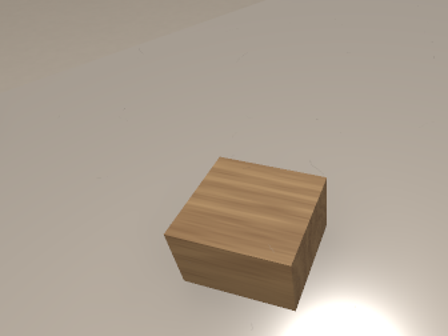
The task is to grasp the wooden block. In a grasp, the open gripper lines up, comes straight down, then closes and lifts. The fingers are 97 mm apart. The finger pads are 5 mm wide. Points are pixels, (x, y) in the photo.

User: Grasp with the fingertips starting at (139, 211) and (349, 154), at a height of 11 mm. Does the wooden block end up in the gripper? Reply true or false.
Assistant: false
